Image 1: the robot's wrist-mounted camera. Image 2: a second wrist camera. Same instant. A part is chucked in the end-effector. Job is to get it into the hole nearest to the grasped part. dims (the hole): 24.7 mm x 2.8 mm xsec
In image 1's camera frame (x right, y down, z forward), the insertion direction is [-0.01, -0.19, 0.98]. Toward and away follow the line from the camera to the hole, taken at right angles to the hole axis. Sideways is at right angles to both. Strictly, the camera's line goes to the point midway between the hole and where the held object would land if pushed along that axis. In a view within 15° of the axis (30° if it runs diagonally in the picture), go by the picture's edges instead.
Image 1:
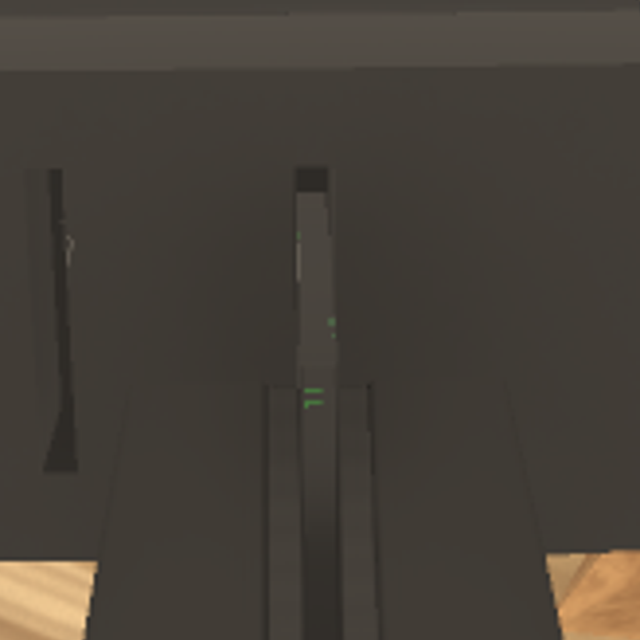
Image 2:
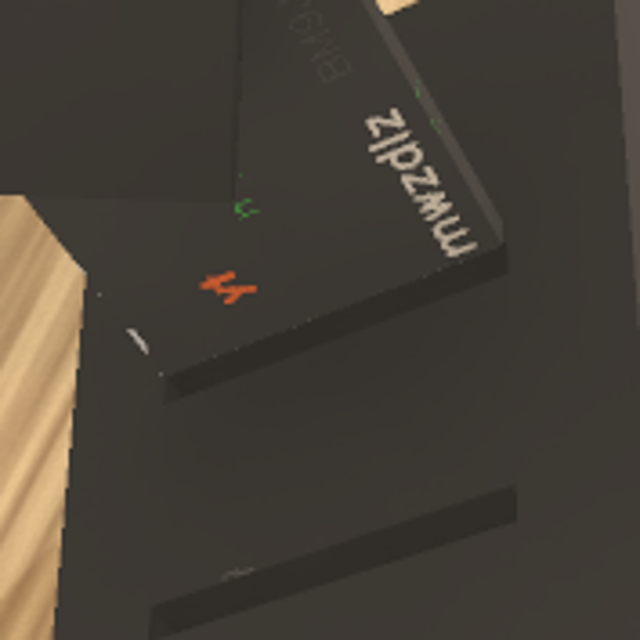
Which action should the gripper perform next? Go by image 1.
Move the part 0.9 mm nearer to the camera. Then slide it straight in.
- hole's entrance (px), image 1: [314, 324]
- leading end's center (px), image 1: [312, 345]
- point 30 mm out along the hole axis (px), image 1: [322, 509]
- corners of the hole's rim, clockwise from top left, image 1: [293, 166], [332, 166], [334, 472], [297, 472]
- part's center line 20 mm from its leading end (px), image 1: [316, 464]
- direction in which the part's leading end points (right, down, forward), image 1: [-0.01, -0.19, 0.98]
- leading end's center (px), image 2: [328, 303]
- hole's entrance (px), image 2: [329, 325]
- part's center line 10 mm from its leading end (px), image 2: [254, 193]
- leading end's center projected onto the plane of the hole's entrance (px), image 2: [342, 323]
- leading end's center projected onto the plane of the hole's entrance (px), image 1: [312, 336]
